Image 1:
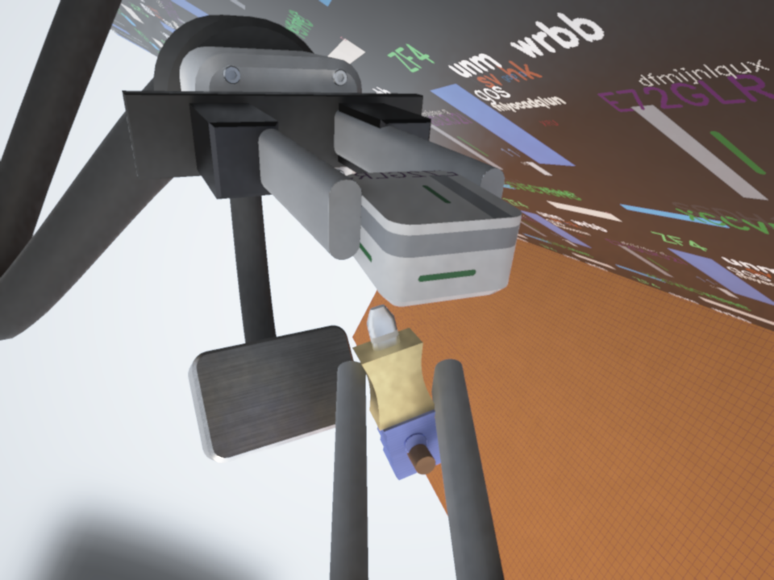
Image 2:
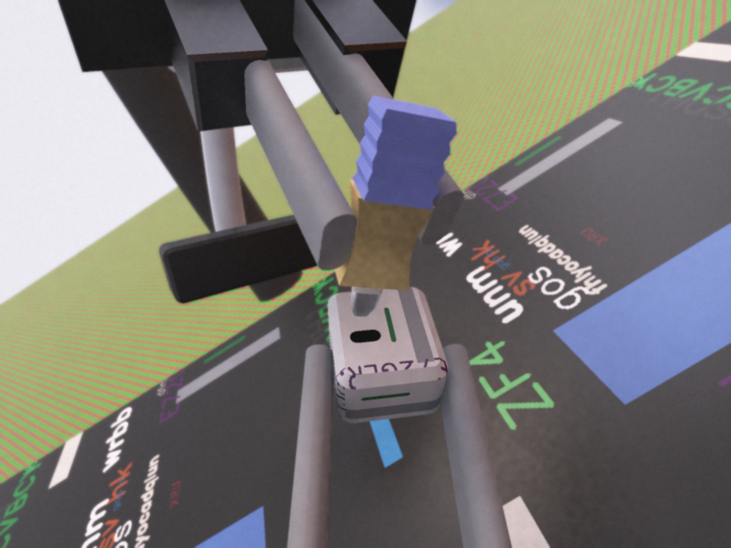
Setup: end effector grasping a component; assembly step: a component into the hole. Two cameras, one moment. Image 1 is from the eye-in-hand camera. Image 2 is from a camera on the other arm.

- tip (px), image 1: [377, 307]
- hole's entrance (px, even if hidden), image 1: [392, 267]
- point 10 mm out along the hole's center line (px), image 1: [389, 310]
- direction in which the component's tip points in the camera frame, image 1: [-0.20, -0.90, -0.38]
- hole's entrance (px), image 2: [365, 336]
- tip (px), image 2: [360, 314]
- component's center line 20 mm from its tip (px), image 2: [382, 229]
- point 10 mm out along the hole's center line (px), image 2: [366, 306]
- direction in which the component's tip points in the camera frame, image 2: [-0.22, 0.85, 0.48]
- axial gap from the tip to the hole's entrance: 0.011 m
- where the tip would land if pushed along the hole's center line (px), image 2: [360, 346]
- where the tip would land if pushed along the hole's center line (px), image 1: [380, 262]
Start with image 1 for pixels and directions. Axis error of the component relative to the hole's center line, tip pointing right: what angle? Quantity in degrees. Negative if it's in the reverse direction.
-16
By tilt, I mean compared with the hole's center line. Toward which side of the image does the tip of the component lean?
Left
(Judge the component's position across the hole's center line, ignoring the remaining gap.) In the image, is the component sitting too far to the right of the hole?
No
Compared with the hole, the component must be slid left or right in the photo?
Right
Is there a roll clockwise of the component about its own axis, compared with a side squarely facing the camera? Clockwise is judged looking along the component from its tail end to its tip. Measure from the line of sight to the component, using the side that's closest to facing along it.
yes
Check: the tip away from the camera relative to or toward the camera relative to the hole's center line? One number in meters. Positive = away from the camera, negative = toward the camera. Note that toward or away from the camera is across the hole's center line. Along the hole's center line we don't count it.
0.002
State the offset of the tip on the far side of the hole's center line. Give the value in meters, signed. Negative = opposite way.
0.002
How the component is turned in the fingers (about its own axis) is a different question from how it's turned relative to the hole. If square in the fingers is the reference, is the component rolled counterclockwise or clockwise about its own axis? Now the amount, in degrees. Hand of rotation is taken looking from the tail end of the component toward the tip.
15° clockwise
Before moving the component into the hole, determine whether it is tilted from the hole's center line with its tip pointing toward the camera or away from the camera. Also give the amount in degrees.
5° away
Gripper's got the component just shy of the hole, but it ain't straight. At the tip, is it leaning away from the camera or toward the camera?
Away
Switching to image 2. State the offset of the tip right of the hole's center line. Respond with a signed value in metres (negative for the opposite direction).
-0.001
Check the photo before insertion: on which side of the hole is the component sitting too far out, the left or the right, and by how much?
The left, 1 mm
